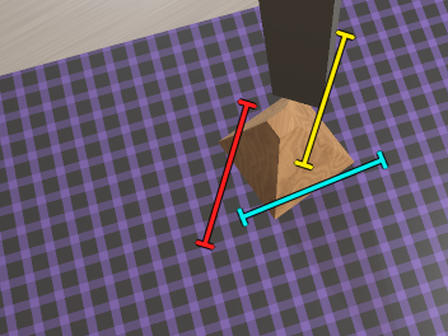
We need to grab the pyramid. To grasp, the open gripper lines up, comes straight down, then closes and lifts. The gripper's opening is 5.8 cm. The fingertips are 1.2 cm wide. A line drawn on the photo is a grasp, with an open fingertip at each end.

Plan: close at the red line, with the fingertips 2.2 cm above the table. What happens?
A finger catches its edge, and pushes it aside.
